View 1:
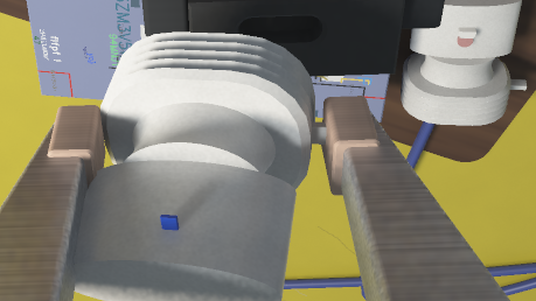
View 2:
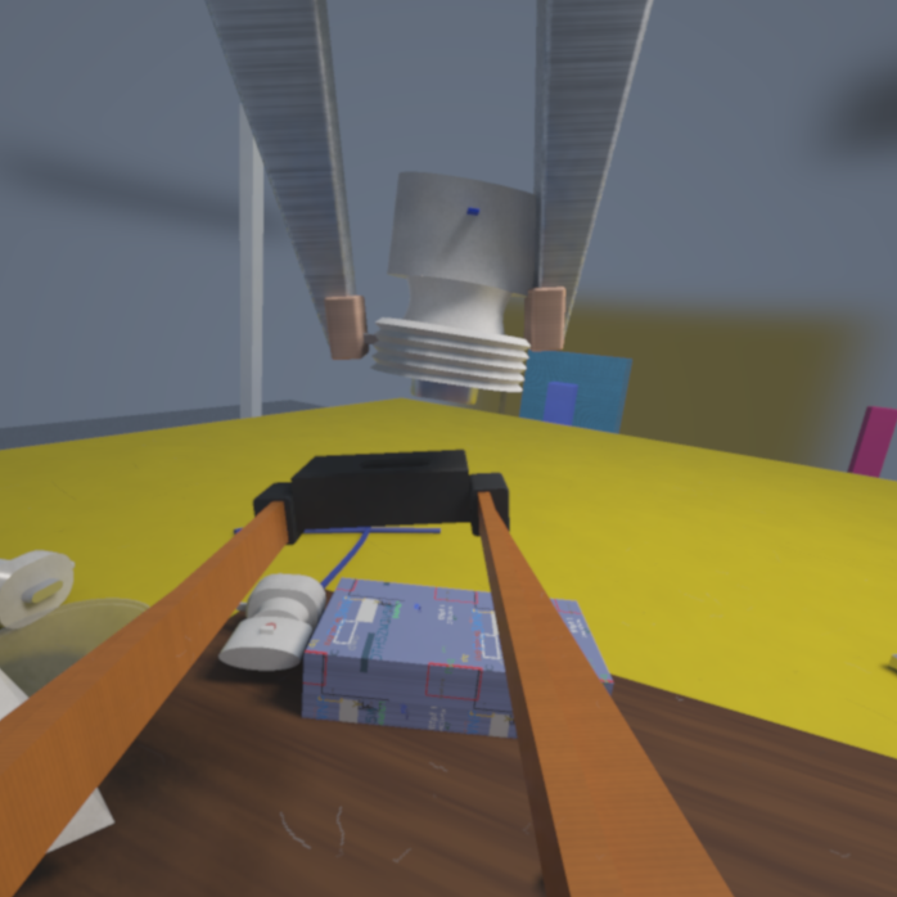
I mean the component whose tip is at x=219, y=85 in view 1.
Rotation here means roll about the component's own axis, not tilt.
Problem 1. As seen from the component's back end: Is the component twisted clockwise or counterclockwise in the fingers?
Counterclockwise
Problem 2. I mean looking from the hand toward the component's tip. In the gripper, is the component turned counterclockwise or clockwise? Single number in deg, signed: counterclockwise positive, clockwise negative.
+3
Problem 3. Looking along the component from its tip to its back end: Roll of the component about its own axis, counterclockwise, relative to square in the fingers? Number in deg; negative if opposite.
-3
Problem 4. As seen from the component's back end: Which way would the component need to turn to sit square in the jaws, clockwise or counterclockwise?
Clockwise
